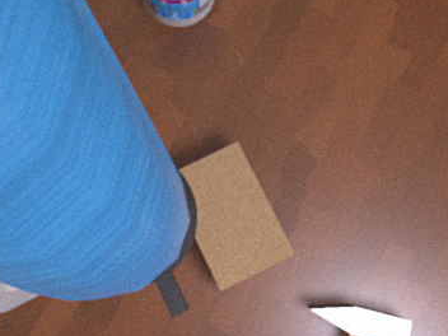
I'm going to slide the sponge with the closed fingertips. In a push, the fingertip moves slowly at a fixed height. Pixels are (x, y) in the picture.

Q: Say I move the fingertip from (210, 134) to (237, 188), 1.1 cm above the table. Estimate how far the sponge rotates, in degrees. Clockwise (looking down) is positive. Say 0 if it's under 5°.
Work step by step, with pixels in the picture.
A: In the picture, it goes mostly down.
The center of mass is at (228, 215).
The push's line passes right of the center of mass.
Pushing down, right of the center of mass, turns it clockwise.
Answer: 11
